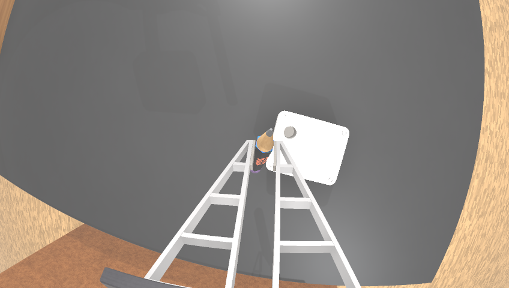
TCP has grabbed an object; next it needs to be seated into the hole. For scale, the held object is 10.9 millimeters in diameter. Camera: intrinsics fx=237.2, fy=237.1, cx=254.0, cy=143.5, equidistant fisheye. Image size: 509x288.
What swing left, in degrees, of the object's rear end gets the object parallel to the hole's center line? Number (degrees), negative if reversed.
7.6
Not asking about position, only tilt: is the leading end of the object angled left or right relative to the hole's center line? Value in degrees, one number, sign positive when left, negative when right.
7.6
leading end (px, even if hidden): x=255, y=167
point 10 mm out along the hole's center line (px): x=290, y=133
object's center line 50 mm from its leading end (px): x=259, y=155
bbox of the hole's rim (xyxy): [283, 126, 296, 138]
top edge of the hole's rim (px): x=290, y=126
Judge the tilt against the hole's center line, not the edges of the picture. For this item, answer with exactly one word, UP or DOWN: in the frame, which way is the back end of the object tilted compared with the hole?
UP
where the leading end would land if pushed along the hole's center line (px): x=257, y=161
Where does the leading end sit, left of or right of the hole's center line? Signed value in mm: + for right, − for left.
-32.6
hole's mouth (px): x=290, y=132
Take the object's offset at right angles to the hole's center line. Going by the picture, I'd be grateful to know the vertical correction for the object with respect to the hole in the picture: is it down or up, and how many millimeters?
Up, 28.9 mm
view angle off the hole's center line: 5.4°
